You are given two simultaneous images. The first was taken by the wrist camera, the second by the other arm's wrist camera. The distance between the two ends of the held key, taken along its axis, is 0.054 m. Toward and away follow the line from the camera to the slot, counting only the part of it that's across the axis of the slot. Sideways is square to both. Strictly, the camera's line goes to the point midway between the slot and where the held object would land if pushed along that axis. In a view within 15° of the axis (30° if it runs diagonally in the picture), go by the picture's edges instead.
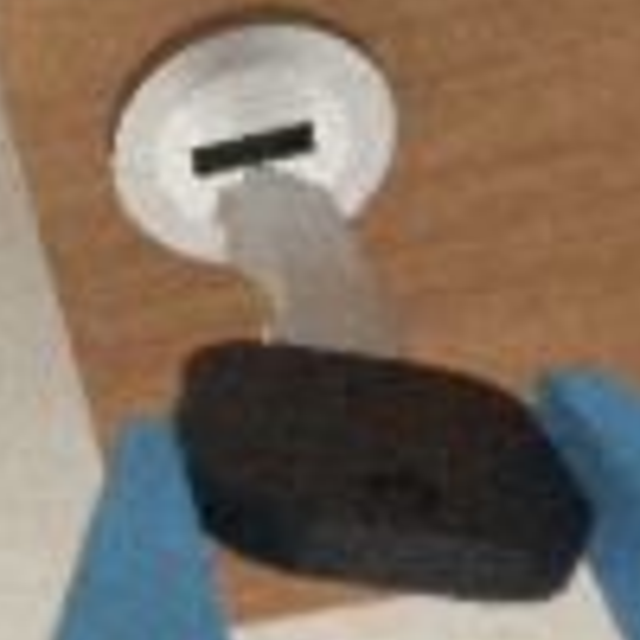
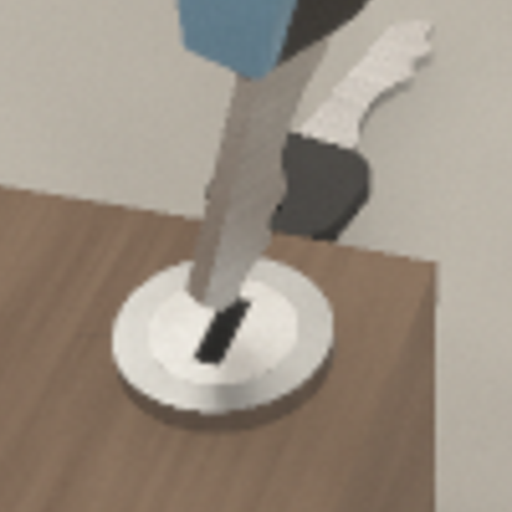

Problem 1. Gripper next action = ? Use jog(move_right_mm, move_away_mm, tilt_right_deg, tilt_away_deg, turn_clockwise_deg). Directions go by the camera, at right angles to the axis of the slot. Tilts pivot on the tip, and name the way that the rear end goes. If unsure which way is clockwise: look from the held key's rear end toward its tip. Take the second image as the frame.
jog(-0.2, 0.1, -14, 8, -23)
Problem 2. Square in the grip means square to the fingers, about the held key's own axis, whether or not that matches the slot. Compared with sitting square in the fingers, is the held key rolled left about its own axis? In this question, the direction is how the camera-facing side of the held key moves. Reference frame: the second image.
yes
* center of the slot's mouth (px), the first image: (252, 150)
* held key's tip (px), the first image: (261, 181)
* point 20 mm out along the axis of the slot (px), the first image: (296, 312)
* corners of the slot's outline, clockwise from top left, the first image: (189, 148), (312, 119), (316, 152), (195, 179)
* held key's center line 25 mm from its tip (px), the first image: (314, 315)
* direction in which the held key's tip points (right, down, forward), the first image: [0.05, -0.49, 0.87]
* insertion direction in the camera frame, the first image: [-0.01, -0.70, 0.71]
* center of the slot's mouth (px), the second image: (222, 330)
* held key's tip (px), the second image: (220, 297)
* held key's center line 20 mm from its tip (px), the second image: (258, 153)
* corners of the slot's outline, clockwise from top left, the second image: (224, 294), (253, 300), (220, 366), (190, 360)
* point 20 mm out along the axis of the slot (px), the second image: (204, 174)
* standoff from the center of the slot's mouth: 5 mm
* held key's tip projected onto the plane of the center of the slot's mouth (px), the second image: (224, 330)
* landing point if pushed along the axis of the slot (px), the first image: (252, 147)
